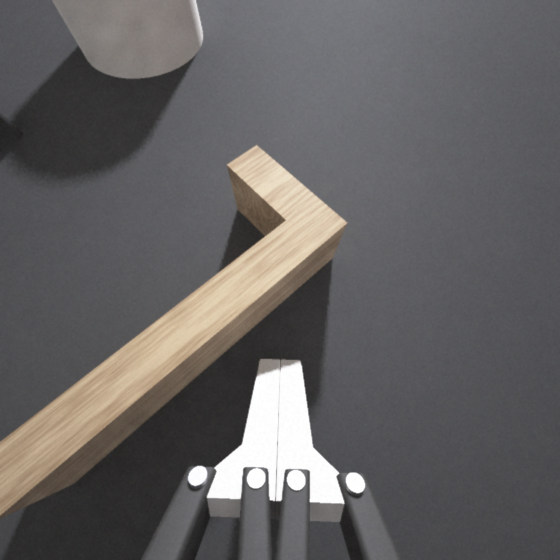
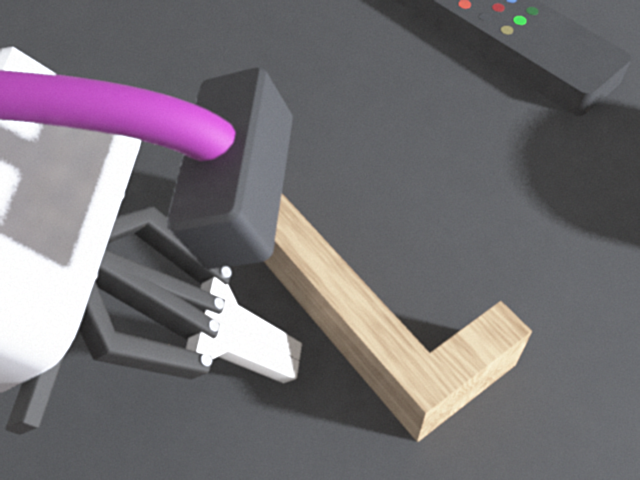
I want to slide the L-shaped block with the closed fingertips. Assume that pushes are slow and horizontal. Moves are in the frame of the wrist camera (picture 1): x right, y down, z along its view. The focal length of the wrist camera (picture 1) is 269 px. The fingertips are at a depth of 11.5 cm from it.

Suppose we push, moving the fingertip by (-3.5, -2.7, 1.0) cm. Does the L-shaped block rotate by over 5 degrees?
Yes
